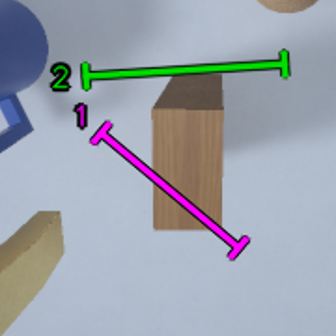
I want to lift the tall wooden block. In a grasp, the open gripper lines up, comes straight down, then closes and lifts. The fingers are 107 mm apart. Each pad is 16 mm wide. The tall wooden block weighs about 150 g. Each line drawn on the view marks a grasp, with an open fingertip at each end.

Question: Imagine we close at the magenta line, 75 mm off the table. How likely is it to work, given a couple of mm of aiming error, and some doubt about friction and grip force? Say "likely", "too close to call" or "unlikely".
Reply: unlikely
